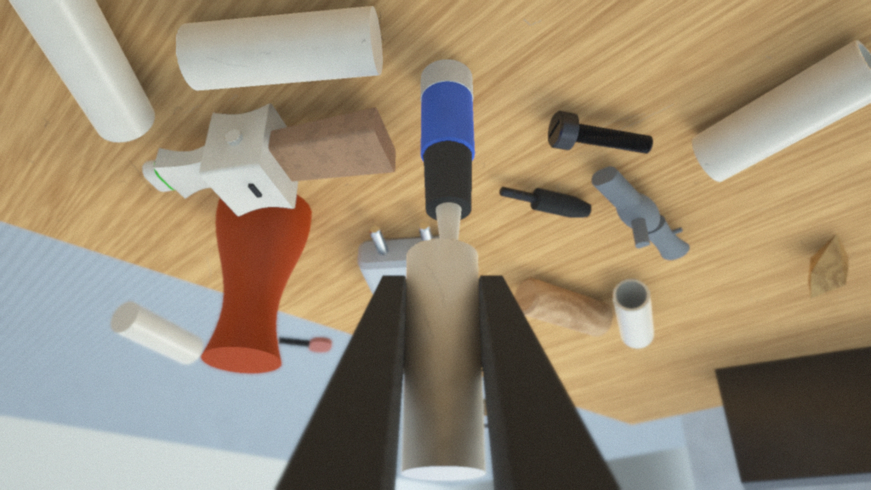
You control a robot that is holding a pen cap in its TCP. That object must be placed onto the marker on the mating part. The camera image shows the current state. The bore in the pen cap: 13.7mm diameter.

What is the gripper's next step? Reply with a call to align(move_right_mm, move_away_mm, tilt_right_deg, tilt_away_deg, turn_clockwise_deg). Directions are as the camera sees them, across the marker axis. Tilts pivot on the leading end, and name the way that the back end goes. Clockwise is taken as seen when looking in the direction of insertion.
align(1.7, 3.5, 0, -1, 0)

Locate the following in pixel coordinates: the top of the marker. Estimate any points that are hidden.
[449, 248]

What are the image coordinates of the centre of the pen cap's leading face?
[442, 255]

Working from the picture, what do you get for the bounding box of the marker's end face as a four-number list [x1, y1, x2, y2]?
[441, 244, 457, 252]

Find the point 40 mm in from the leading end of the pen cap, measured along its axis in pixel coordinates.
[443, 429]

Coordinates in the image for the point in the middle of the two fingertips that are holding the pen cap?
[442, 298]

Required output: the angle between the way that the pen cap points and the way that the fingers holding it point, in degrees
35 degrees

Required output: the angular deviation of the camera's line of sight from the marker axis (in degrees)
60 degrees

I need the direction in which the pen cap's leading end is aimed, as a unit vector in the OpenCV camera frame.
[0.00, -0.87, 0.49]

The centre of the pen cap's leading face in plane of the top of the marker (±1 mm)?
no

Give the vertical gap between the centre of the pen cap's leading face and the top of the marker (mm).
3.9 mm

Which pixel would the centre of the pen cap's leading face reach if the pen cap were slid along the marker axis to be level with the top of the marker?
[442, 241]
